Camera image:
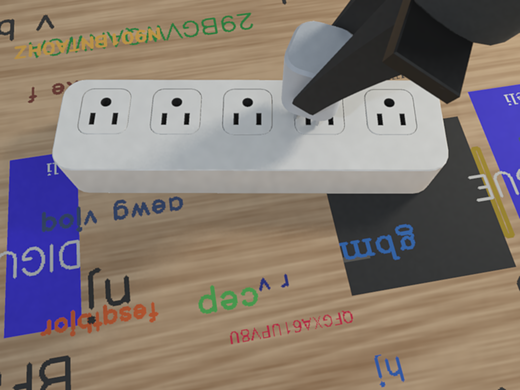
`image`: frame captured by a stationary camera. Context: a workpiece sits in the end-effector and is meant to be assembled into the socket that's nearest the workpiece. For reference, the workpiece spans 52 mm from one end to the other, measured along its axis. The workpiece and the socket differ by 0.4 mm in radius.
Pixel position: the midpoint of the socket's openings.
(318, 111)

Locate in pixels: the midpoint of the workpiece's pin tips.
(310, 110)

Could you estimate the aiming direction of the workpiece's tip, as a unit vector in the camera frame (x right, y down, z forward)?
[0.00, 0.39, 0.92]

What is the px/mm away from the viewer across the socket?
1.5

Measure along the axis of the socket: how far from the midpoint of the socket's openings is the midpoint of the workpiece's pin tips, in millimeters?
1.2 mm

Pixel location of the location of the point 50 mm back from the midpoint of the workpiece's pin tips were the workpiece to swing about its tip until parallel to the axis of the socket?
(320, 51)

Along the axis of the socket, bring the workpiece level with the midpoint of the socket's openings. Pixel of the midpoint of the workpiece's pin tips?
(309, 111)

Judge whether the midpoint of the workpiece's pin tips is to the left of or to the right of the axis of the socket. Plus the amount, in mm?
Left, 4.9 mm

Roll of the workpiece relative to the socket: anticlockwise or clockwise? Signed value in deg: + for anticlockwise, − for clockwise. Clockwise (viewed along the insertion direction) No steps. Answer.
-20

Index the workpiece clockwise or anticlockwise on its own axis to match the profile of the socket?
Anticlockwise

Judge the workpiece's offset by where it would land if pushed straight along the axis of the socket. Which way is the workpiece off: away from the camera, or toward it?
toward

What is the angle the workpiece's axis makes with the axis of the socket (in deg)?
0 degrees
